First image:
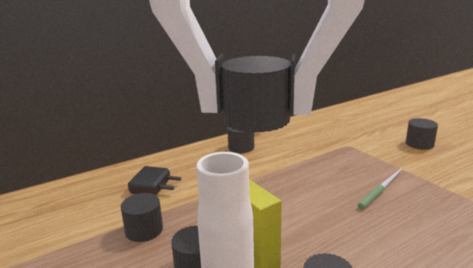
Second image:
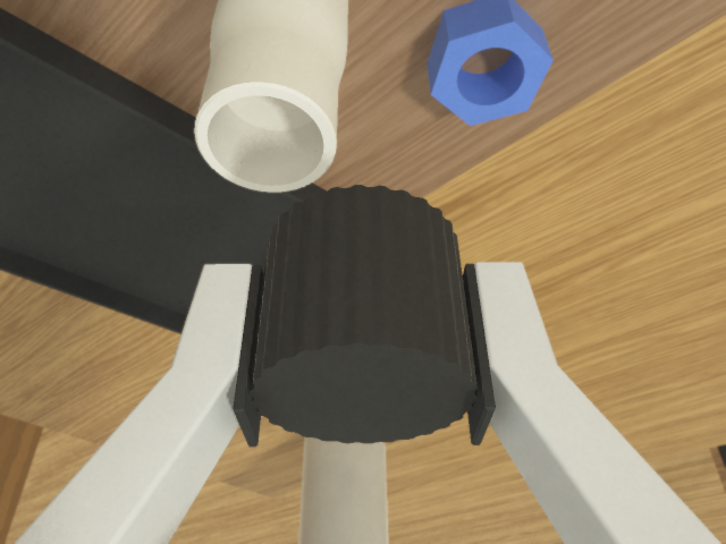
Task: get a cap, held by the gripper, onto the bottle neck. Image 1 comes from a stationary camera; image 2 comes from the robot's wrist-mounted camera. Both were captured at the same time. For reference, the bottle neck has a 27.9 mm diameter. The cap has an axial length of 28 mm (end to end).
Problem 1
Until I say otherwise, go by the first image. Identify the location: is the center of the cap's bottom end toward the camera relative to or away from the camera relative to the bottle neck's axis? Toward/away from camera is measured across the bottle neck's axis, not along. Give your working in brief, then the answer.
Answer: The first image: leading end at (256, 119), bottle neck at (222, 163)
The second image: leading end at (362, 252), bottle neck at (266, 144)
Let g be the gap along the axis, d the offset away from the first image's camera, and s the offset to the right in the first image
s ≈ 18.4 mm
In the first image it looks 20.7 mm out along the axis: 0.89 g + 0.46 d - 0.02 s = 20.7
In the second image it looks 15.5 mm out along the axis: 0.66 g - 0.69 d - 0.3 s = 15.5
Solving: g = 26.4 mm, d = -5.2 mm
Answer: Toward

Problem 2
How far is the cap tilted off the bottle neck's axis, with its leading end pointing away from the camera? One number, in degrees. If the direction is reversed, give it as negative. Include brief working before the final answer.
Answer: Leading end at (256, 119)
20 mm back along its center line: (256, 80)
If it were straight, that would be at (256, 80)
The difference has a component of 0.0 px toward the camera
At about 0.59 px/mm, that's 0.0 / 0.59 = 0.0 mm
Its tail end leans asin(0.0 / 20) = 0° that way
Answer: 0
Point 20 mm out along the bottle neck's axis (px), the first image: (220, 128)
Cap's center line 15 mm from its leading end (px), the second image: (363, 325)
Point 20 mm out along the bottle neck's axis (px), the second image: (255, 218)
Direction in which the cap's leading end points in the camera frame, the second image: [-0.01, -0.79, 0.61]
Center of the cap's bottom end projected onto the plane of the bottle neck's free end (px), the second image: (362, 151)
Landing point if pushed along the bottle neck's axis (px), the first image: (257, 166)
